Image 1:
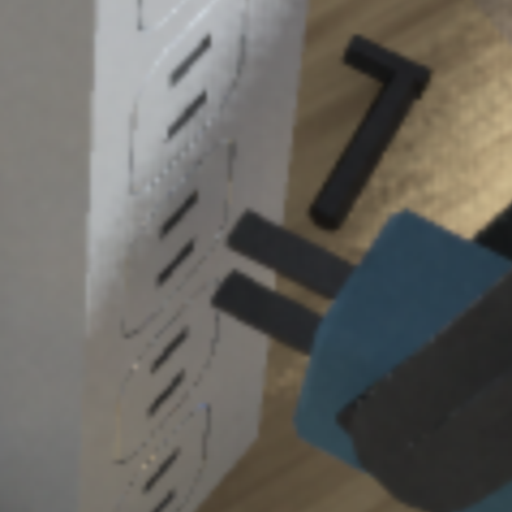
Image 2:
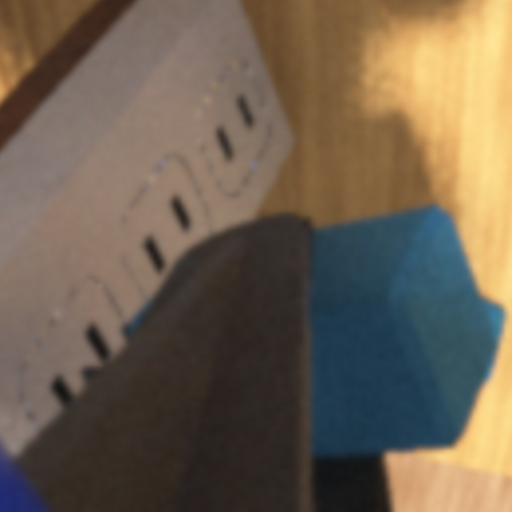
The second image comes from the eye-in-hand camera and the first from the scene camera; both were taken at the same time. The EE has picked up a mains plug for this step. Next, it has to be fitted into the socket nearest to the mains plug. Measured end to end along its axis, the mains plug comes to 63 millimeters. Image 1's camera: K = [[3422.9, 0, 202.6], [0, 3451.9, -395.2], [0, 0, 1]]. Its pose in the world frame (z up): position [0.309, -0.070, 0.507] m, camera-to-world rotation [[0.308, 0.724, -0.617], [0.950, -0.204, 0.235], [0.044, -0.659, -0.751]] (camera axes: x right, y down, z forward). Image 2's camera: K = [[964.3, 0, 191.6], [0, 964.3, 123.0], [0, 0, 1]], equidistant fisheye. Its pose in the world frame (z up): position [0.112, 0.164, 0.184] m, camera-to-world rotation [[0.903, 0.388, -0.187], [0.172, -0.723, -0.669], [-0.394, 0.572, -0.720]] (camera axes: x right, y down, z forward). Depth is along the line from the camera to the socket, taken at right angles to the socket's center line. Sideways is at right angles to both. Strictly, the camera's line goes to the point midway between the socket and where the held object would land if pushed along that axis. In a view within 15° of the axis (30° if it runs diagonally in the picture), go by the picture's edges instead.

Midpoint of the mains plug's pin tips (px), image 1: x=227, y=256
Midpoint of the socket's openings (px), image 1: x=177, y=238
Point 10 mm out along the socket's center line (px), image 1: x=235, y=279
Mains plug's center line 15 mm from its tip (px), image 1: x=324, y=307
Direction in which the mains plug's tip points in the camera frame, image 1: [-0.87, -0.40, 0.27]
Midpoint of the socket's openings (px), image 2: x=82, y=369
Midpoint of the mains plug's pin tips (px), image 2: x=108, y=362
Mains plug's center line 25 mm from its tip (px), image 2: x=227, y=351
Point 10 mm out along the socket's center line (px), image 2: x=127, y=373
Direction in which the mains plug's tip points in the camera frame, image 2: [-0.79, 0.22, 0.58]
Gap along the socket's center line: 7 mm
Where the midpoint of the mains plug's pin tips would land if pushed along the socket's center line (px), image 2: x=76, y=360
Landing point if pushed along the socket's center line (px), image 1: x=187, y=228

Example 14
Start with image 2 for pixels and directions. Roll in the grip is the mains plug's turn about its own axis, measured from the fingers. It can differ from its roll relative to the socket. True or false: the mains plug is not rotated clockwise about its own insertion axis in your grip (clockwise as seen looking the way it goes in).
True

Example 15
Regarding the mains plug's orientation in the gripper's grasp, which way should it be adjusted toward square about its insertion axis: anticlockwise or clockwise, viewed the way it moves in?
Clockwise

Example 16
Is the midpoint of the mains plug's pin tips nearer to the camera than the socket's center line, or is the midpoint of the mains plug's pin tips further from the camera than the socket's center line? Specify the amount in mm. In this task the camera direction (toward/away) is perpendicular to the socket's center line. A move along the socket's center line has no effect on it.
2 mm nearer

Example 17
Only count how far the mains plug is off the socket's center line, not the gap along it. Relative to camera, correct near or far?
Far

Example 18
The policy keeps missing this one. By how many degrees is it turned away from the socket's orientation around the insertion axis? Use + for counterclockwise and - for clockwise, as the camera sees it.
-10.5°

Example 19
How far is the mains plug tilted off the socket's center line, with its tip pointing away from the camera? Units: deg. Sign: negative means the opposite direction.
6.0

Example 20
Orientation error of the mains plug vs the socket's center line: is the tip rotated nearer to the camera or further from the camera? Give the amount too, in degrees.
6.0 deg further

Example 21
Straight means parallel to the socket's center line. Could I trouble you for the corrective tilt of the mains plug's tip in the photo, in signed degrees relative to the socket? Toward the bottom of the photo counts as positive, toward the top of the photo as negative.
-6.7°

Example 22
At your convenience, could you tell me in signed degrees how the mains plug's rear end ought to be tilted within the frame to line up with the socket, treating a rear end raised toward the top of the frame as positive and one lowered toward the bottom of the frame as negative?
-6.7°

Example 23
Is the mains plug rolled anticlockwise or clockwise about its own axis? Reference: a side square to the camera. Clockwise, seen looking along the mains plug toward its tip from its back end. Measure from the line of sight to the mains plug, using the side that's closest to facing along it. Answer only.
Anticlockwise

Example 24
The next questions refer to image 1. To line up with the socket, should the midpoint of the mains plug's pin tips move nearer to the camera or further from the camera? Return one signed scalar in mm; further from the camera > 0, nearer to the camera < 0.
-1

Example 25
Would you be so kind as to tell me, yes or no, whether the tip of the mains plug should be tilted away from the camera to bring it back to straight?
Yes
